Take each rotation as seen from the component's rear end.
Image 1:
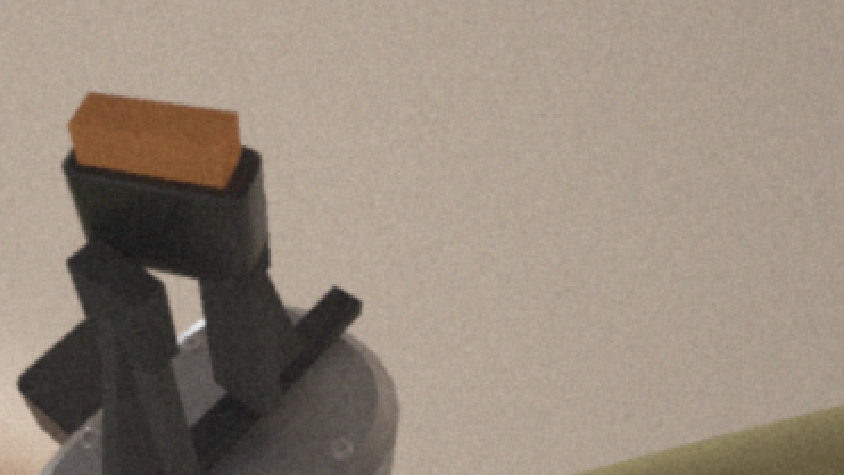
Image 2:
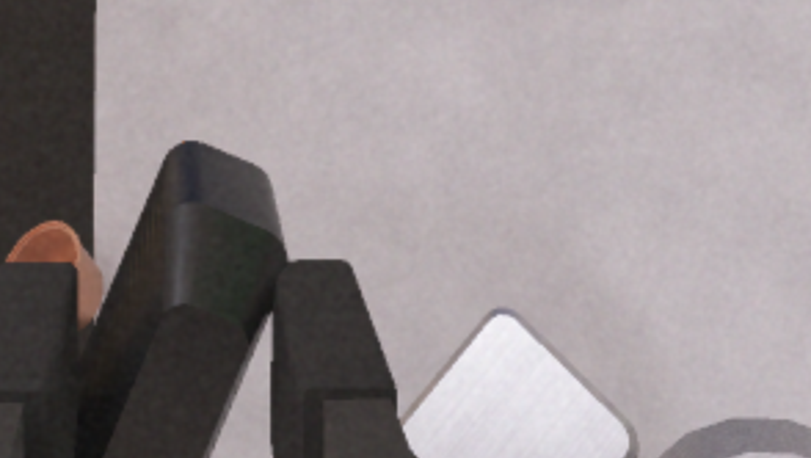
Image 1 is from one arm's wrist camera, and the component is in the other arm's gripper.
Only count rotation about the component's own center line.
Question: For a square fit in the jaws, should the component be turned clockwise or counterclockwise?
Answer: counterclockwise
